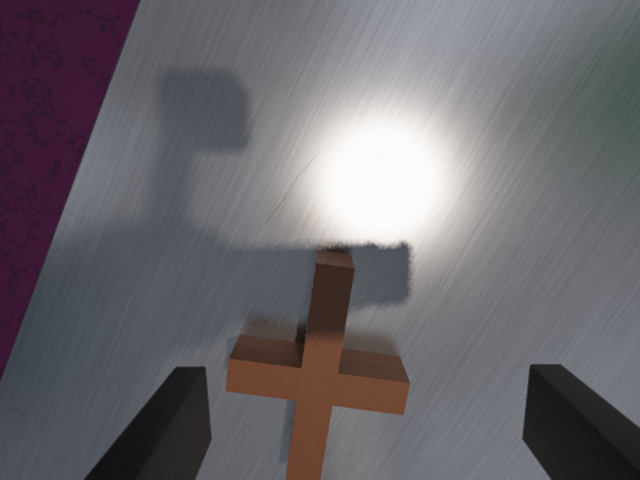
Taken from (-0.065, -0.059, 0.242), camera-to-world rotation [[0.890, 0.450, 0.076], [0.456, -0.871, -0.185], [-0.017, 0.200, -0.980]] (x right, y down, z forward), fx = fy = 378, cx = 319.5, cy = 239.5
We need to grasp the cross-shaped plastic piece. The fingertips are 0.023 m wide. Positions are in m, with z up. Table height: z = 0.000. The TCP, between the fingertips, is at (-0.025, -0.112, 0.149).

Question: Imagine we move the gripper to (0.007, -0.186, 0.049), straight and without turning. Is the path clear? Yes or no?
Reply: Yes
